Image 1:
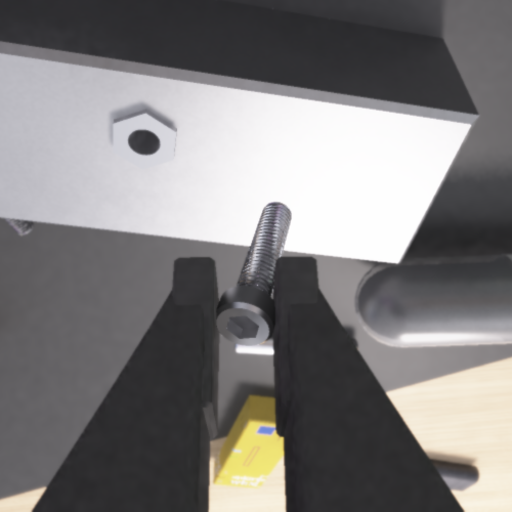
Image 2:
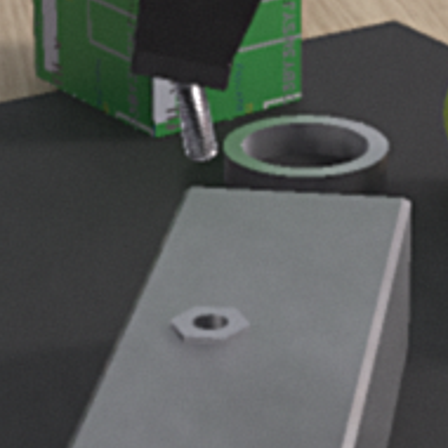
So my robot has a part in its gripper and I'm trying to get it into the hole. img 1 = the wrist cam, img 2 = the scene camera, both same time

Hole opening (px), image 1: [144, 142]
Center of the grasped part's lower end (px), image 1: [277, 213]
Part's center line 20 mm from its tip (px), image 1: [250, 301]
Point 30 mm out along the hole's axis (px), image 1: [118, 269]
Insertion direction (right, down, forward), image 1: [-0.01, -0.72, 0.69]
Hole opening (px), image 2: [210, 322]
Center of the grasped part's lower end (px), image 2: [201, 152]
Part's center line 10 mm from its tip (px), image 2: [192, 102]
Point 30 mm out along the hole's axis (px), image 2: [208, 145]
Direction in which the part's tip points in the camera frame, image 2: [0.11, 0.84, 0.54]
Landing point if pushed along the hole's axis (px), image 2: [202, 261]
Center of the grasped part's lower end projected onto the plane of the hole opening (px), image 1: [273, 137]
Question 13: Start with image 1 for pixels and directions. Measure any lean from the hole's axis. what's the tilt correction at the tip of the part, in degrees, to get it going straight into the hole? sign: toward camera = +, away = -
+6.5°
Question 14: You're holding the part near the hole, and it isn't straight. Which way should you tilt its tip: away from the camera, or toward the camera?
toward
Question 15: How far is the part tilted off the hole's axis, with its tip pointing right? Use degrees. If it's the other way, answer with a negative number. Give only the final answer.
13.2
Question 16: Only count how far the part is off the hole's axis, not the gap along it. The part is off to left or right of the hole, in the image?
Right
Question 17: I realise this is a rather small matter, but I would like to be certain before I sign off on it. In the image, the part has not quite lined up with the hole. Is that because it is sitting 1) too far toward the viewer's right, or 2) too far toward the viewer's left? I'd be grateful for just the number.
1
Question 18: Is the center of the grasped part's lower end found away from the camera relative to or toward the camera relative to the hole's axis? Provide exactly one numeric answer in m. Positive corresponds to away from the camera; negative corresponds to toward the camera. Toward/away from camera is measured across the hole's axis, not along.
-0.0037
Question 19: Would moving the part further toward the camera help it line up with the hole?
No
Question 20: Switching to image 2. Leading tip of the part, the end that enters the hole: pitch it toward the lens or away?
Toward the lens
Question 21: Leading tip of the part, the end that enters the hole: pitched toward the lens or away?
Away
